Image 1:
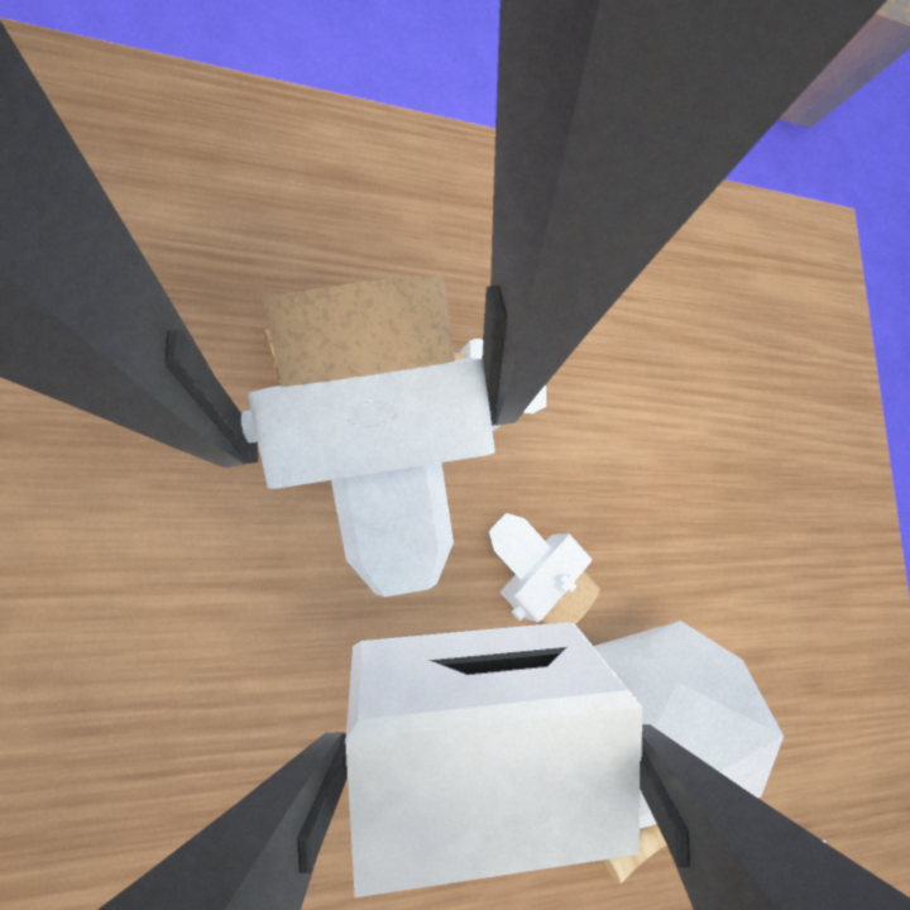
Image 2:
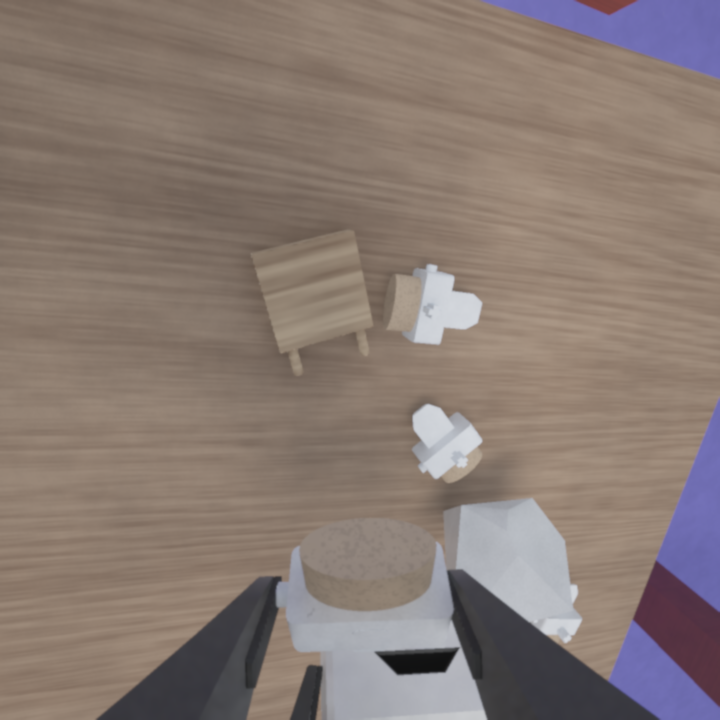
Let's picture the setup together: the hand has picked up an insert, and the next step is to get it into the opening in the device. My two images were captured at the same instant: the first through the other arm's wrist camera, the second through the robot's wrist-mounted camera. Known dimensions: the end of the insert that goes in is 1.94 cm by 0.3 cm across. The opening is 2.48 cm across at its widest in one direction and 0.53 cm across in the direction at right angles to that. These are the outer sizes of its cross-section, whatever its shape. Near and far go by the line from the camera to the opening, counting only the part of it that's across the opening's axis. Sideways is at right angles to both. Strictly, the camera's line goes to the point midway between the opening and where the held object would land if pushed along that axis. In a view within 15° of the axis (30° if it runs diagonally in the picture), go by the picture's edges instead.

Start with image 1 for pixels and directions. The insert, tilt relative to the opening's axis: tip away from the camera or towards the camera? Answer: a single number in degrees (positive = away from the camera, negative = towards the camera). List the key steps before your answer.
If it were straight, the insert would be seen about 68° from end-on
It's seen about 66° from end-on
Its rear end leans 68 - 66 = 2° towards the camera, so its tip points away from the camera
=> 2

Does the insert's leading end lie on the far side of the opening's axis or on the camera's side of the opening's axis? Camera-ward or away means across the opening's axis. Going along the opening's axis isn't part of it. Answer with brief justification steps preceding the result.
Image 1: tip at (406, 591), opening at (503, 661)
Image 2: tip at (369, 648), opening at (419, 661)
Let g be the gap along the axis, d the offset away from image 1's camera, and s the offset to the right in image 1
s ≈ -17.7 mm
In image 1 it looks 11.6 mm out along the axis: 0.88 g + 0.48 d + 0.04 s = 11.6
In image 2 it looks -4.2 mm out along the axis: 0.41 g + 0.81 d + 0.41 s = -4.2
Solving: g = 16.5 mm, d = -4.6 mm
=> camera's side

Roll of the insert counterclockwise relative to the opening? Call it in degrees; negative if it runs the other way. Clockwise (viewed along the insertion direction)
-3

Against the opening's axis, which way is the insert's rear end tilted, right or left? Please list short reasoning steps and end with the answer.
Tip at (406, 591)
50 mm back along its center line: (357, 306)
If it were straight, that would be at (395, 304)
The difference has a component of 35.6 px left
At about 6.08 px/mm, that's 35.6 / 6.08 = 5.9 mm
Its rear end leans asin(5.9 / 50) = 7° that way, so its tip points right
=> left
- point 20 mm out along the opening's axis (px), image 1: (502, 561)
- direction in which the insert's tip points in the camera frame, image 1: [0.14, 0.97, 0.19]
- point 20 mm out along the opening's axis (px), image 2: (432, 631)
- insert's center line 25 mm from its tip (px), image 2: (368, 607)
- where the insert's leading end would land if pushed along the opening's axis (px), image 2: (362, 672)
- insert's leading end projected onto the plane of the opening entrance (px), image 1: (409, 677)
